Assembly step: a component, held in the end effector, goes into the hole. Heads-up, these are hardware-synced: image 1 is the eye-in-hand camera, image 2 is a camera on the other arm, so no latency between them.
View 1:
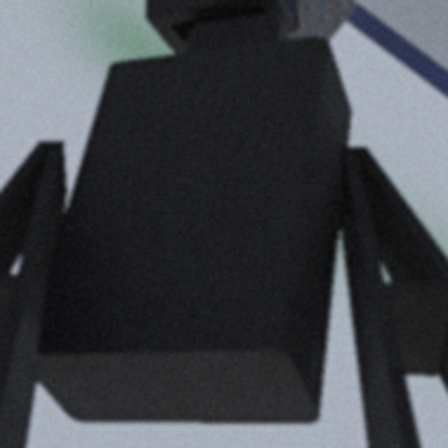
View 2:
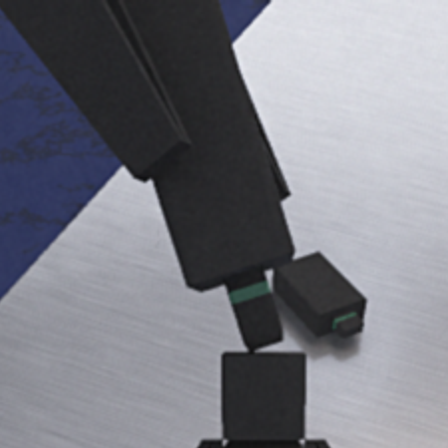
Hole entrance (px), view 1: (222, 25)
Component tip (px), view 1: (241, 32)
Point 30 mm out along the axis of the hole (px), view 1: (227, 235)
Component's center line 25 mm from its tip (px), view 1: (212, 176)
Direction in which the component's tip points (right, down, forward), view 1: [0.17, -0.78, 0.60]
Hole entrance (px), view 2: (263, 353)
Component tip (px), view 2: (266, 345)
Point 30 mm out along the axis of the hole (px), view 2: (263, 140)
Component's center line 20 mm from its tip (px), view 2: (224, 212)
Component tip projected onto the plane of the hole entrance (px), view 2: (266, 354)
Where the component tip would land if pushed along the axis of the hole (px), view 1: (241, 23)
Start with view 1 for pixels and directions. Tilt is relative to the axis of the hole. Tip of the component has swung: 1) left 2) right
2
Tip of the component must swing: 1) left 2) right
1
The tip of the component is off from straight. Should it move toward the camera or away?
toward
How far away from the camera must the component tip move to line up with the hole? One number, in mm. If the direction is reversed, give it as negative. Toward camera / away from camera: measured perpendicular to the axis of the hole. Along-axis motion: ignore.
0.4
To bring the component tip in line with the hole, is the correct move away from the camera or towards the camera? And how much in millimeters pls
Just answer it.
0.4 mm away
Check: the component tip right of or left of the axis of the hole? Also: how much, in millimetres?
2.5 mm right
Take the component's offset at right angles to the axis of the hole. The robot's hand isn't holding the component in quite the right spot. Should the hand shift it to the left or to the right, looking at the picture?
It should shift it to the left.
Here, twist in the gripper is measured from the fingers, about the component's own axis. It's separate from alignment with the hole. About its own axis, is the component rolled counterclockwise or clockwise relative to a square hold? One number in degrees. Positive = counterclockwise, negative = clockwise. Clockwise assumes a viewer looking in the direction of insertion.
19
